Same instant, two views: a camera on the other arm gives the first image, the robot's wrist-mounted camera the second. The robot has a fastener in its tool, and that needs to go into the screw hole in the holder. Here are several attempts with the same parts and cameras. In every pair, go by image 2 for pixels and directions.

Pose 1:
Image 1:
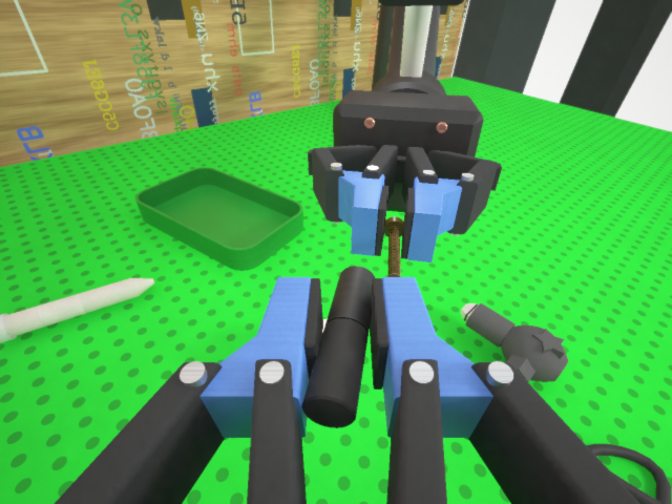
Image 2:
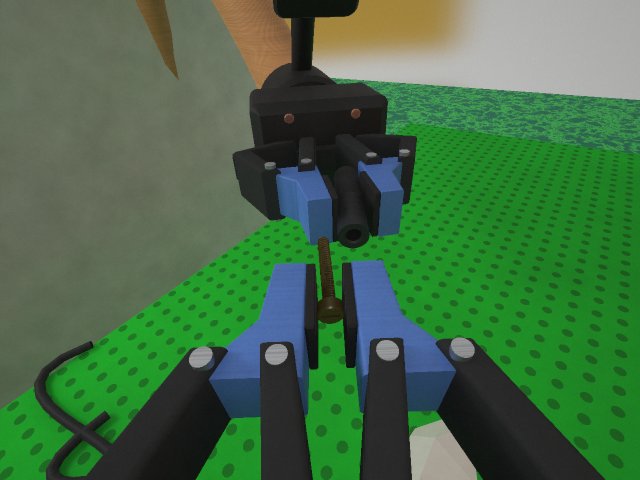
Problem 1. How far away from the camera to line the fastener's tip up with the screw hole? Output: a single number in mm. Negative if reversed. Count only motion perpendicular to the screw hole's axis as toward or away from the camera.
1.2
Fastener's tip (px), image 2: (323, 240)
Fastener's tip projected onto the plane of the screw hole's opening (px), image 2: (323, 236)
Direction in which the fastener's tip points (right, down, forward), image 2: [-0.08, -0.64, 0.76]

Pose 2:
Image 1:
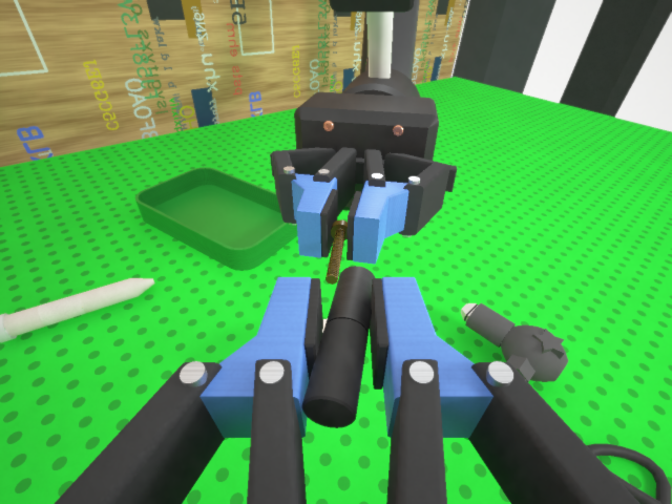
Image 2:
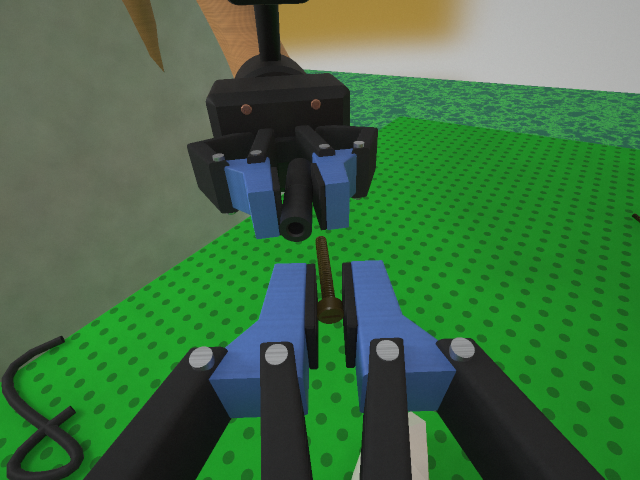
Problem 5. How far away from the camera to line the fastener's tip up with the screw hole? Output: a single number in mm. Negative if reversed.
-2.2
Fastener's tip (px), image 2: (320, 239)
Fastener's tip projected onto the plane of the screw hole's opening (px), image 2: (320, 235)
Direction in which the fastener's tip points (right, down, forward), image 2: [-0.11, -0.65, 0.75]

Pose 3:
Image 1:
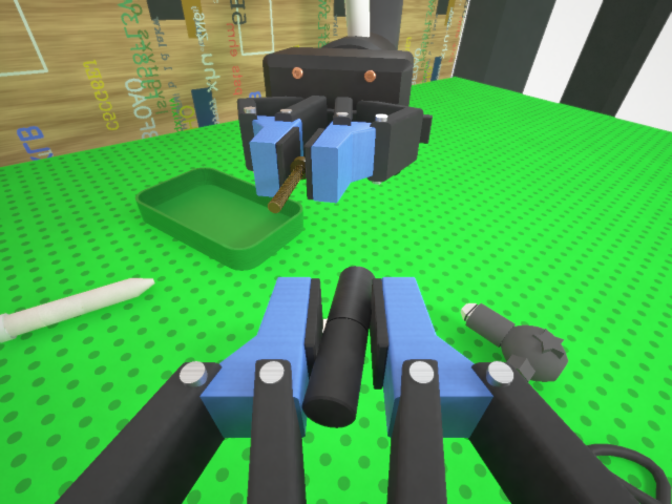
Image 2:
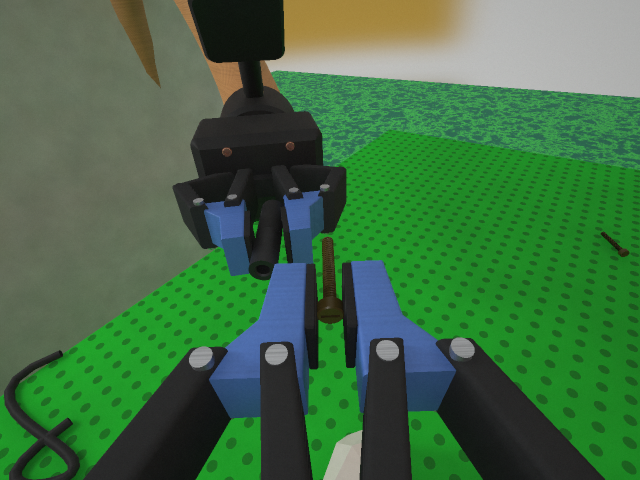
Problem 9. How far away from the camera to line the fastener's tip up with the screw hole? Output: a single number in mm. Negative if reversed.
22.9
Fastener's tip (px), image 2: (327, 240)
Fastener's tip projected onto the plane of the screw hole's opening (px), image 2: (327, 231)
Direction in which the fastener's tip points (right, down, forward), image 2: [-0.03, -0.64, 0.77]
